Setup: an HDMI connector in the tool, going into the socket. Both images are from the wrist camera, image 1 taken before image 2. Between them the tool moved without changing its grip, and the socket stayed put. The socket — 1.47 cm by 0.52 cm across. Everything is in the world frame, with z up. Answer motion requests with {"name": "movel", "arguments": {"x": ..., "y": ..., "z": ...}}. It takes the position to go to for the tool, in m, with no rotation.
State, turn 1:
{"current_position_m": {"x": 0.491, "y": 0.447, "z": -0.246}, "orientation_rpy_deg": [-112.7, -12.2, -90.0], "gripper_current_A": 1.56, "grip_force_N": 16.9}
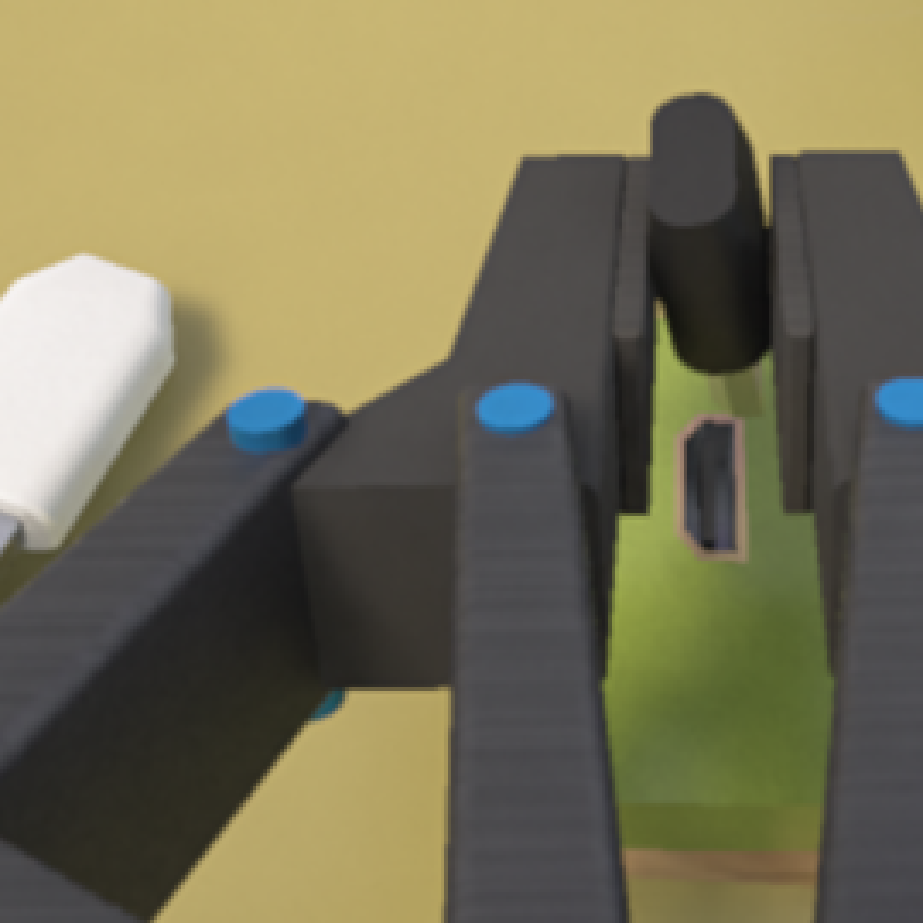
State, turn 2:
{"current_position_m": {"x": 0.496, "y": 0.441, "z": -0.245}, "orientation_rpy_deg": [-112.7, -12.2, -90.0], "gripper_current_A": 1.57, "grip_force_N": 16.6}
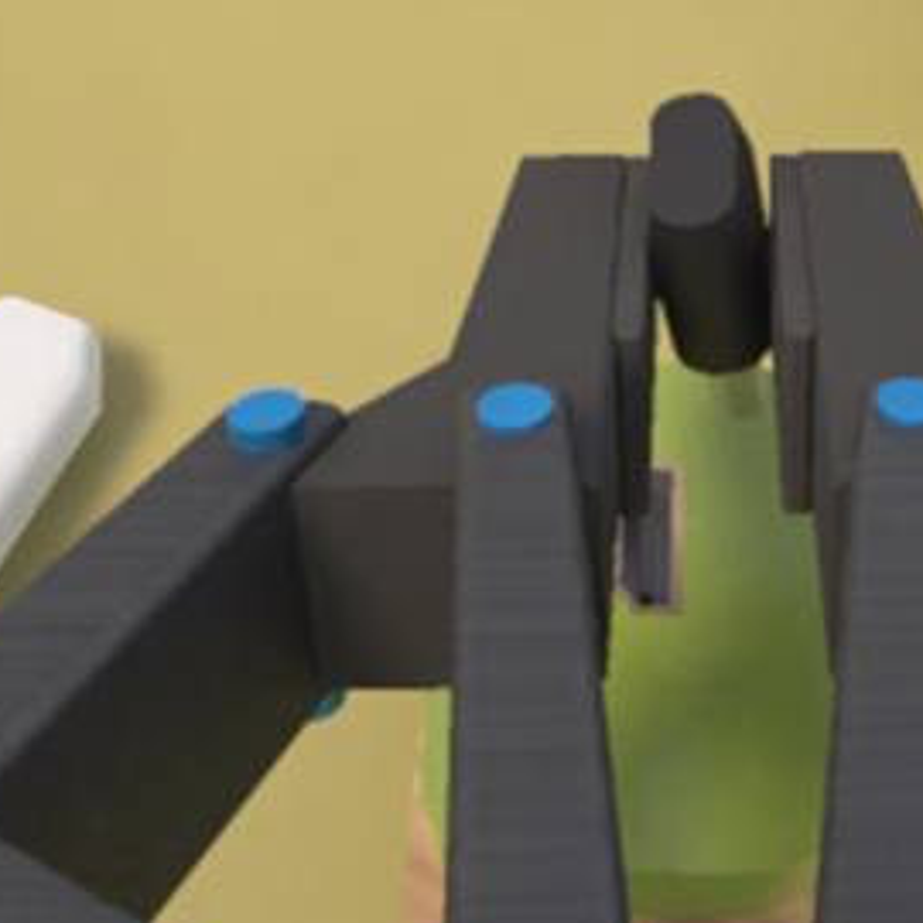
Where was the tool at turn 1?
{"x": 0.491, "y": 0.447, "z": -0.246}
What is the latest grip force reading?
16.6 N
